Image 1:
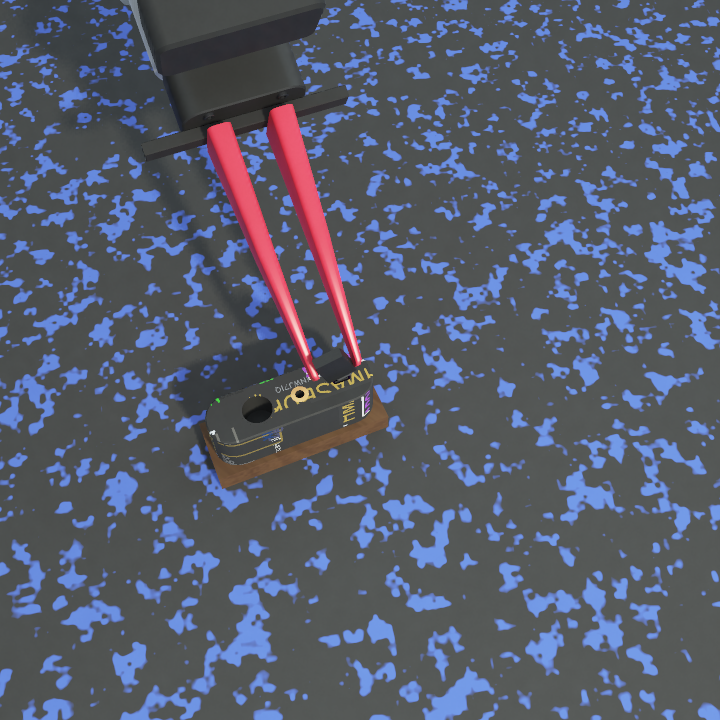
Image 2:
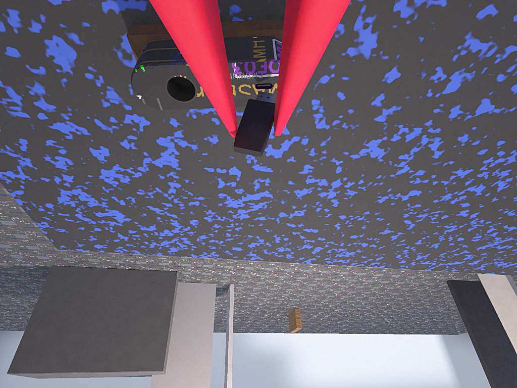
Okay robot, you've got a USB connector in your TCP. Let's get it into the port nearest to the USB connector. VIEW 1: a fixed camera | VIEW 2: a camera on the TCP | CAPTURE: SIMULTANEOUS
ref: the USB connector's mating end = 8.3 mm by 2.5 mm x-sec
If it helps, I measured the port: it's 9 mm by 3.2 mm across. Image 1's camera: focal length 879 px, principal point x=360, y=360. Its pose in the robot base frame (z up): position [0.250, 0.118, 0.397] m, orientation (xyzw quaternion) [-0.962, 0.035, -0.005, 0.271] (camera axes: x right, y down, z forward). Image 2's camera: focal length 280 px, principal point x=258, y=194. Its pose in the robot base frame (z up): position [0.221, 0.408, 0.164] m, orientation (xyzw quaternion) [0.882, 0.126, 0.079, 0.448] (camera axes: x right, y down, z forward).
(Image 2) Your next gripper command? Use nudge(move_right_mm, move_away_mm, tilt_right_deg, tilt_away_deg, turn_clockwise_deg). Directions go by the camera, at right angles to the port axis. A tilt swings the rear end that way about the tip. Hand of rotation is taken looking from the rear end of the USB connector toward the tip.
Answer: nudge(-1.0, -1.3, 17, -12, 0)
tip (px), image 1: x=344, y=375
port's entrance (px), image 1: x=341, y=379
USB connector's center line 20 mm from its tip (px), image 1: x=334, y=366
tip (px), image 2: x=266, y=93
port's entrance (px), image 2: x=263, y=86
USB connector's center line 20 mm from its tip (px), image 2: x=256, y=125
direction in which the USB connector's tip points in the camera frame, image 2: [0.26, -0.89, 0.38]
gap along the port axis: 0.0046 m
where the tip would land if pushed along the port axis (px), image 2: x=266, y=88
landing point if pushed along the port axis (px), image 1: x=344, y=380
